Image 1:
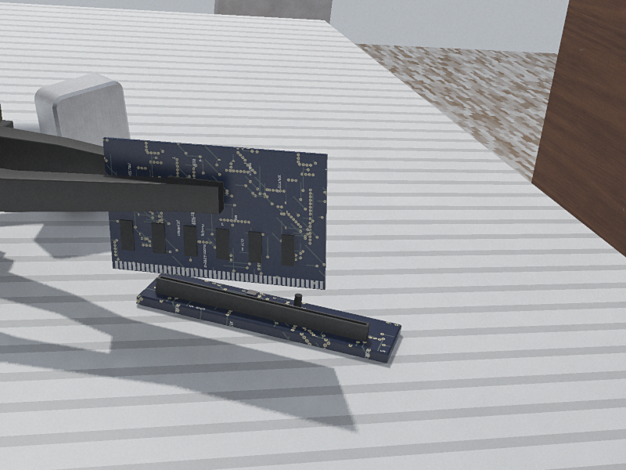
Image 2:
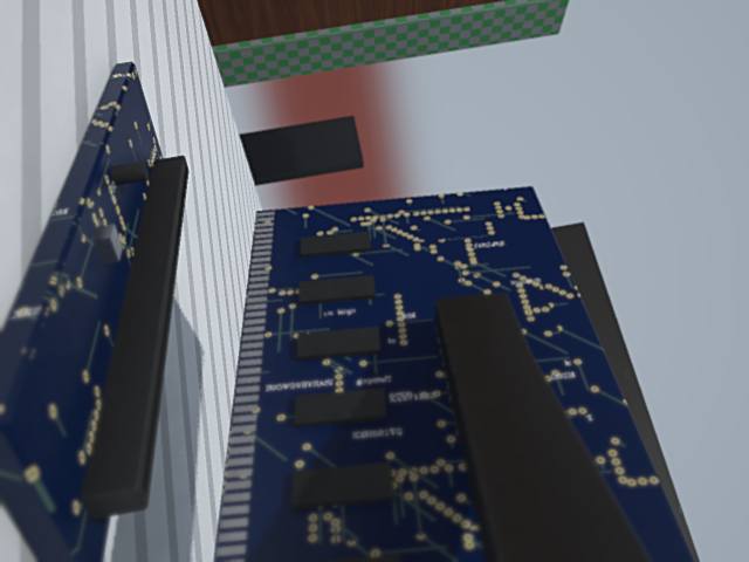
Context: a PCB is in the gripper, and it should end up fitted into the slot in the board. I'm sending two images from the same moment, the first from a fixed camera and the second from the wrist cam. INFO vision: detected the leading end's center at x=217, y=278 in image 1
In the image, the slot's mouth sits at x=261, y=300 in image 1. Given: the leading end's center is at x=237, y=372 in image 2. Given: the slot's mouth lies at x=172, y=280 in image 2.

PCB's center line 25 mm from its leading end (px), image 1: x=215, y=224
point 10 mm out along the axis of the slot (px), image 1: x=263, y=279
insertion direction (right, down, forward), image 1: [-0.11, 0.91, 0.39]
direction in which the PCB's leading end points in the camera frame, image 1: [-0.01, 0.92, 0.40]
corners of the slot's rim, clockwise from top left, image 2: x=185, y=165, x=187, y=173, x=148, y=483, x=144, y=473
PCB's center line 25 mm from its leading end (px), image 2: x=389, y=358
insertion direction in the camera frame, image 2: [-0.98, 0.18, -0.06]
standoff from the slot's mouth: 9.7 mm
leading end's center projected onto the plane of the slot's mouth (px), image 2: x=177, y=383
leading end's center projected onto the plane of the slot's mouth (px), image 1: x=215, y=299
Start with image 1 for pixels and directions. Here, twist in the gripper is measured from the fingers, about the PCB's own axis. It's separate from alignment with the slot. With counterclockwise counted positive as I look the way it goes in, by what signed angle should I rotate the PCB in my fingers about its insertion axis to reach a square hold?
-4°
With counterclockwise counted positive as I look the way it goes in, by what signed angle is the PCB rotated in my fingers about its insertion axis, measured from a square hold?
4°
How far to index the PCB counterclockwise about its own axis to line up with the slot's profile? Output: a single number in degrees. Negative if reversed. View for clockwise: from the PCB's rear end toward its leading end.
-4
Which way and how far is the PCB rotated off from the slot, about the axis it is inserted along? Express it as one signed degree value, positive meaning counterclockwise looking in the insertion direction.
+4°
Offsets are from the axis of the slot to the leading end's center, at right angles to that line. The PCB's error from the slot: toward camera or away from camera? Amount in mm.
Toward camera, 2.8 mm.
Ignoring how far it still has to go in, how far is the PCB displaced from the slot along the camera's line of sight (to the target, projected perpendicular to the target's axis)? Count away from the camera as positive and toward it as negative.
-2.8 mm
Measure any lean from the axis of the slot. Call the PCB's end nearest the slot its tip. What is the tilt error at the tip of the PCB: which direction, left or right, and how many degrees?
Right, 6°
